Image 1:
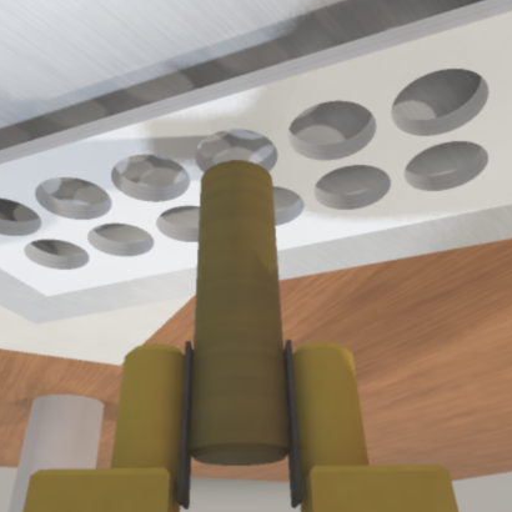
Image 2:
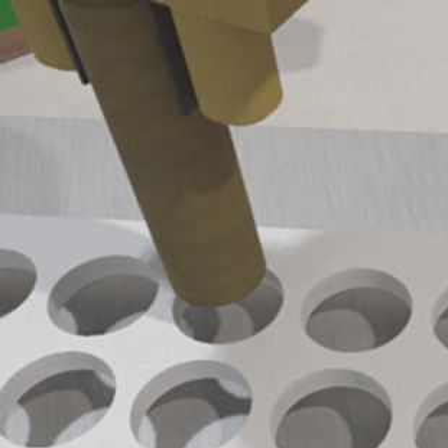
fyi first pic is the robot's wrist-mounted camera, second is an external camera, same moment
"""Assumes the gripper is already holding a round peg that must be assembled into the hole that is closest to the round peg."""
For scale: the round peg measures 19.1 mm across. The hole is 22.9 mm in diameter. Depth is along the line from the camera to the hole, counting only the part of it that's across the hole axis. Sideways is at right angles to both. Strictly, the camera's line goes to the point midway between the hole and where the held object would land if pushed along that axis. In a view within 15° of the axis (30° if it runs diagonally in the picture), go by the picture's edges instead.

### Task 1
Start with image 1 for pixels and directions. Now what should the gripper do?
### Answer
It's lined up and straight, so guide it straight in.
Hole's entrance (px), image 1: (236, 157)
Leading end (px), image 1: (236, 179)
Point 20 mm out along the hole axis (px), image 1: (237, 218)
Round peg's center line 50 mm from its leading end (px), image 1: (238, 374)
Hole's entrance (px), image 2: (228, 301)
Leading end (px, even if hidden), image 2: (219, 275)
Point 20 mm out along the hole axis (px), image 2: (204, 230)
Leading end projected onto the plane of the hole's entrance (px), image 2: (228, 301)
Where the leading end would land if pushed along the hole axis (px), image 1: (236, 157)
